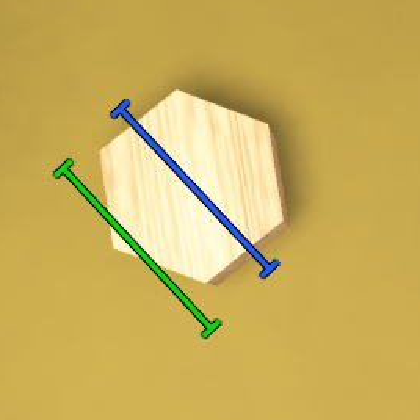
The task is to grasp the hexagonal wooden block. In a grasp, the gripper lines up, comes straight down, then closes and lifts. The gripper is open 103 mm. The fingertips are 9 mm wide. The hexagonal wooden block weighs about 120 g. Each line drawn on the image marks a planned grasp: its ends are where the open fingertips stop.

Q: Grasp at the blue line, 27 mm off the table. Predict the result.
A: It's held firmly, and lifts cleanly.
